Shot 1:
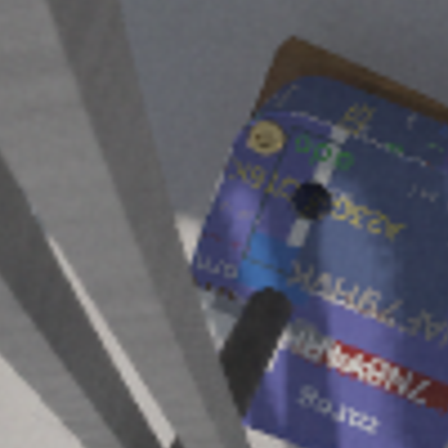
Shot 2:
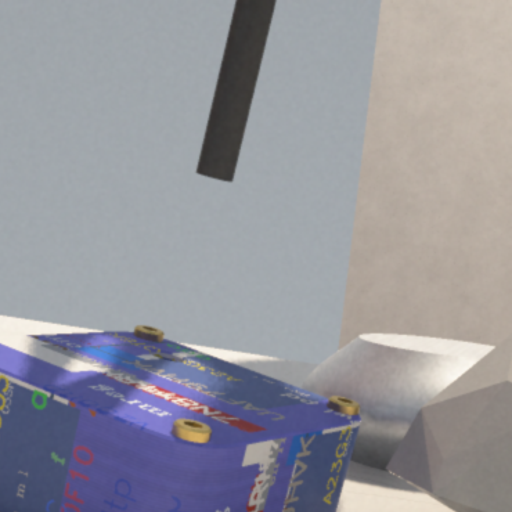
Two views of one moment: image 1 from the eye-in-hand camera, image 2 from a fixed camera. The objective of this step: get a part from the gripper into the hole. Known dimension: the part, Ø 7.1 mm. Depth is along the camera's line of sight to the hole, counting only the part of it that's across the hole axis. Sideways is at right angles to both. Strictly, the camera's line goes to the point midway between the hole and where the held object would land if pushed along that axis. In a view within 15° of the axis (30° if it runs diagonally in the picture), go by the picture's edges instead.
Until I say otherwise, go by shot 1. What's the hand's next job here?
Move the part 3 mm left and 2 mm towards the camera. Then push it straight in.
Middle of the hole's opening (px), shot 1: (311, 202)
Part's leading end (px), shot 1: (269, 308)
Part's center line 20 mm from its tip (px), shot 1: (235, 376)
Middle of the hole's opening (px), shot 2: (167, 355)
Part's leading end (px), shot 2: (214, 177)
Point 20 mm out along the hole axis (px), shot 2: (190, 256)
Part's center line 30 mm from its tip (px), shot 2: (253, 12)
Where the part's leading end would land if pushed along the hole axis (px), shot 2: (172, 360)
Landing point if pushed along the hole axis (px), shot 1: (321, 217)
